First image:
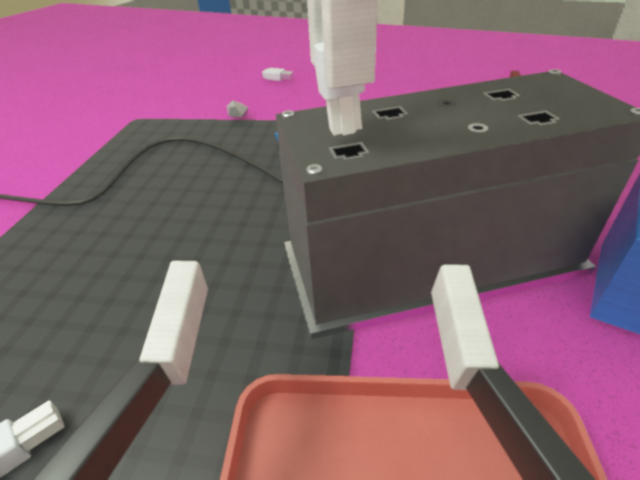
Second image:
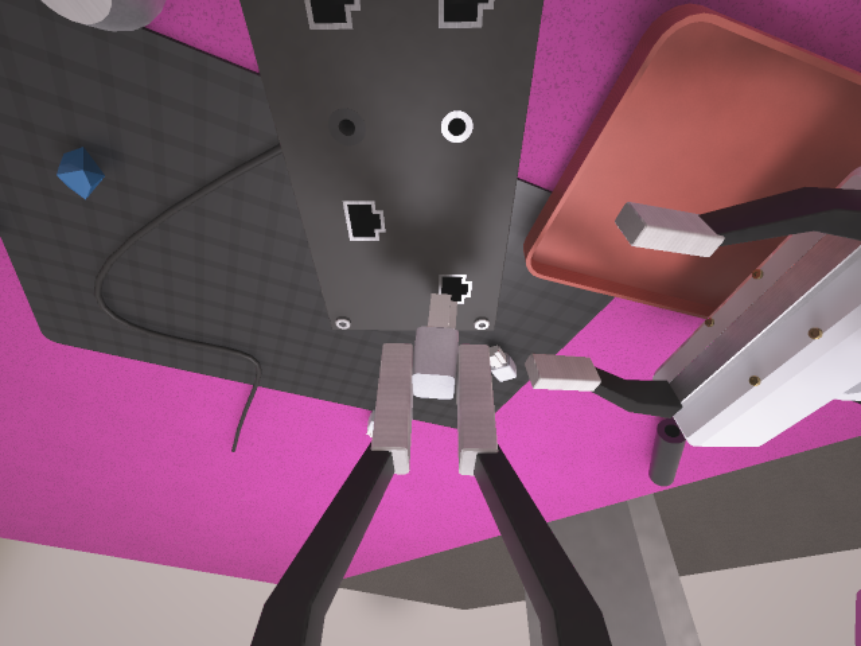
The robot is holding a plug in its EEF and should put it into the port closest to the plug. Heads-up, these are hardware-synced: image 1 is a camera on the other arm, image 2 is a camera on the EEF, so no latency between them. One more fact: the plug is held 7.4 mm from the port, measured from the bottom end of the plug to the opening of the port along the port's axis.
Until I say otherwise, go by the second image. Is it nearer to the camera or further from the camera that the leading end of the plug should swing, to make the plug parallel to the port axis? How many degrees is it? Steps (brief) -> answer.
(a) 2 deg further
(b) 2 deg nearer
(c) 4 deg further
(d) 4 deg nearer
Leading end at (441, 304)
30 mm back along its center line: (433, 380)
If it were straight, that would be at (440, 376)
The difference has a component of 4.4 px further from the camera
At about 1.88 px/mm, that's 4.4 / 1.88 = 2.3 mm
Its rear end leans asin(2.3 / 30) = 4° that way, so its leading end points nearer to the camera
Final answer: c

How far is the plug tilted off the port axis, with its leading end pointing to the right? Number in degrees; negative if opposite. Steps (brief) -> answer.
Leading end at (441, 304)
30 mm back along its center line: (433, 380)
If it were straight, that would be at (440, 376)
The difference has a component of 7.0 px to the left
At about 3.32 px/mm, that's 7.0 / 3.32 = 2.1 mm
Its rear end leans asin(2.1 / 30) = 4° that way, so its leading end points to the right
Final answer: 4

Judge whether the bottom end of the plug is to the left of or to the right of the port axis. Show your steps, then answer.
Leading end at (441, 304), port at (451, 289)
Gap along the axis ≈ 7.4 mm
Pushed straight in, it lands at (441, 289)
Its miss has a component of 10.6 px to the left
Scale that way ≈ 2.81 px/mm
Offset = 10.6 / 2.81 = 3.8 mm
Final answer: Left
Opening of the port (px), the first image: (348, 150)
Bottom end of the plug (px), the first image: (345, 129)
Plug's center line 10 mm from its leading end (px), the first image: (343, 105)
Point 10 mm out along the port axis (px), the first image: (348, 127)
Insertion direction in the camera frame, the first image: [0.06, 0.75, 0.66]
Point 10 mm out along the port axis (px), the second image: (452, 310)
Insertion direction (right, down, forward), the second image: [0.02, -0.75, 0.66]
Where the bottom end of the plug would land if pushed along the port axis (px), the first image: (345, 146)

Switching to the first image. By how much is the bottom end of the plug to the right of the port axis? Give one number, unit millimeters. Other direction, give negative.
-1.1

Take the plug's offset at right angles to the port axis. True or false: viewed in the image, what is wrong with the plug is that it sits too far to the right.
False

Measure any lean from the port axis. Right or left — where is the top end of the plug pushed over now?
It is pushed over to the left.

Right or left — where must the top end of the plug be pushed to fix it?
It must be pushed to the right.
